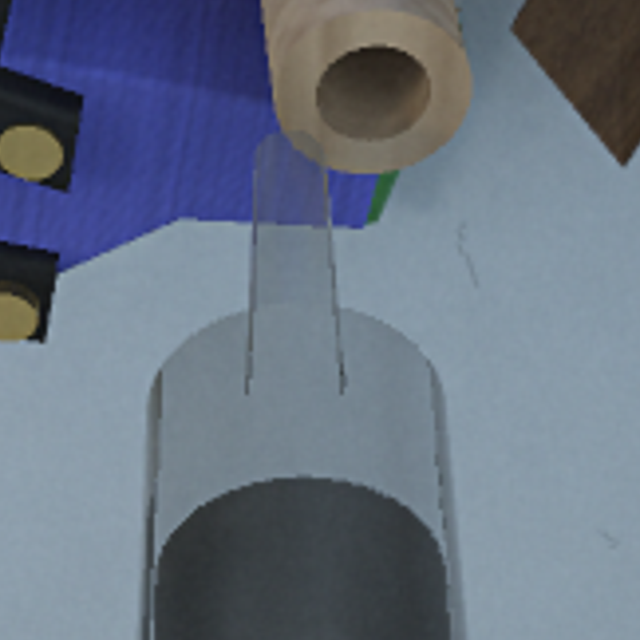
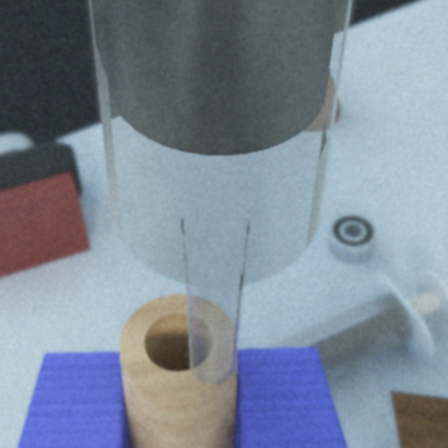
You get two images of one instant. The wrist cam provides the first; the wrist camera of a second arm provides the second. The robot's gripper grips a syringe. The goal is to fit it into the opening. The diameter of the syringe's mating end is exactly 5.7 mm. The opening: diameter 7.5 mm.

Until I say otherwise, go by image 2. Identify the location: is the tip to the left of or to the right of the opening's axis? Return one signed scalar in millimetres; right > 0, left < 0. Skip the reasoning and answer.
4
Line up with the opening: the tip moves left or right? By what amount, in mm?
left, 4 mm
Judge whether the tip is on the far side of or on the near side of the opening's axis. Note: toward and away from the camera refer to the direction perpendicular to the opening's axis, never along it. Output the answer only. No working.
near side
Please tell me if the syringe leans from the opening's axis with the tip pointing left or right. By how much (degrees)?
left, 1°
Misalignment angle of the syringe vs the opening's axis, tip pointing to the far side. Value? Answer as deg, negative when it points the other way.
4
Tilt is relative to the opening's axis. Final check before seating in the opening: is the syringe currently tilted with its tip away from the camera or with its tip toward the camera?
It is tilted with its tip 4° away from the camera.
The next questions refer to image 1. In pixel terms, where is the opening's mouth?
(373, 94)
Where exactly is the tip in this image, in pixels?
(289, 158)
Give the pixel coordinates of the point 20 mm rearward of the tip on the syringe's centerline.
(295, 364)
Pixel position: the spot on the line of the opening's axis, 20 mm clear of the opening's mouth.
(409, 291)
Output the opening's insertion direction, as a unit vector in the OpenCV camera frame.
[-0.10, -0.65, 0.75]
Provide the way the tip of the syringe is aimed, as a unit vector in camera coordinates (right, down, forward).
[-0.04, -0.65, 0.76]
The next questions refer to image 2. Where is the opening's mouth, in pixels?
(178, 341)
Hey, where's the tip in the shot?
(212, 364)
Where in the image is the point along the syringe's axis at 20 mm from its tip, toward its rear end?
(215, 236)
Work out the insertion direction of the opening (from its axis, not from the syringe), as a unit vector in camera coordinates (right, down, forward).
[0.01, 0.81, 0.59]
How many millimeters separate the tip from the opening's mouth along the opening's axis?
3 mm
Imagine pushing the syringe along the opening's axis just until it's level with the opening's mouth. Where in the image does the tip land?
(212, 382)
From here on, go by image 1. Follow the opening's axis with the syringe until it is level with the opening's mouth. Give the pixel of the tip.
(286, 129)
